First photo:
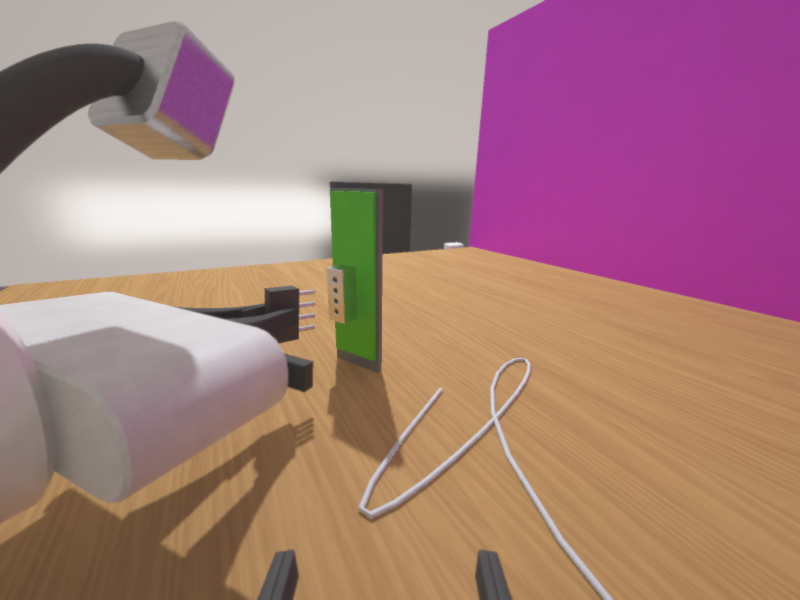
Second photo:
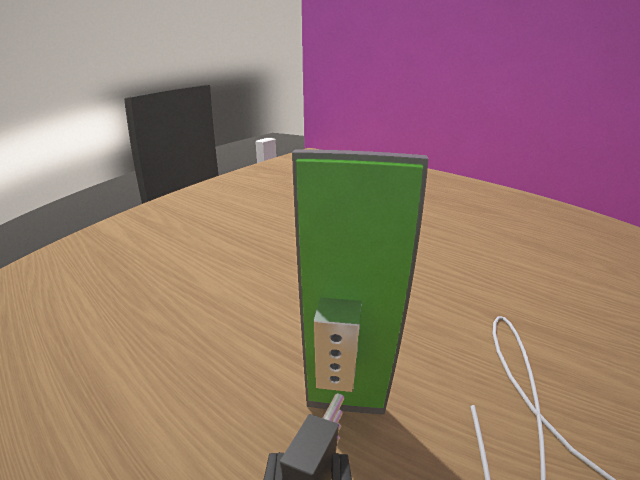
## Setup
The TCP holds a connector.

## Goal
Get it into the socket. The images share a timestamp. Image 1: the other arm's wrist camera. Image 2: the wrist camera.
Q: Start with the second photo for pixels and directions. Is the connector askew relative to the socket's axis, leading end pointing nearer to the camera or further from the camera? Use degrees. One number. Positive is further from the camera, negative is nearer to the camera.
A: 3.9
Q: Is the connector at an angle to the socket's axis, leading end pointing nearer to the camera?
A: no
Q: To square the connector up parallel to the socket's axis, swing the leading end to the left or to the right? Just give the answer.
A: left
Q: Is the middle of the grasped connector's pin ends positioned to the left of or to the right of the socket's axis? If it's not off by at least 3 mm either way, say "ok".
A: right
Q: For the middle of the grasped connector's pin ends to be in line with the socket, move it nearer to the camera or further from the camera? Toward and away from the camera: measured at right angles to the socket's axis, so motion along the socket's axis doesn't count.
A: nearer
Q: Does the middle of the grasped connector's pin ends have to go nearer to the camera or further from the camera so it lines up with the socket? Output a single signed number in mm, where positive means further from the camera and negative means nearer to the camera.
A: -2
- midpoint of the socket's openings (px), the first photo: (335,296)
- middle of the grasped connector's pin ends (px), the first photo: (314,309)
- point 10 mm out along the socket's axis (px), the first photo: (325,299)
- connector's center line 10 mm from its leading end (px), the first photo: (299,311)
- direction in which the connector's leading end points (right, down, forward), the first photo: [0.72, -0.12, 0.68]
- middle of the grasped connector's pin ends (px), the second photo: (337,418)
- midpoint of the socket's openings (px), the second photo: (335,360)
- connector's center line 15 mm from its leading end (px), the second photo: (319,453)
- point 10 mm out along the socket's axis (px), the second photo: (331,381)
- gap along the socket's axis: 25 mm
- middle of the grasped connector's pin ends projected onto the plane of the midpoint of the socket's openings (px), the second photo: (345,365)
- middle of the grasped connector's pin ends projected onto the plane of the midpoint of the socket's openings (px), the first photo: (339,300)
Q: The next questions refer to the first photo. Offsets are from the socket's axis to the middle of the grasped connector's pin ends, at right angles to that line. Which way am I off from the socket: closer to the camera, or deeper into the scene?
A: Closer to the camera.
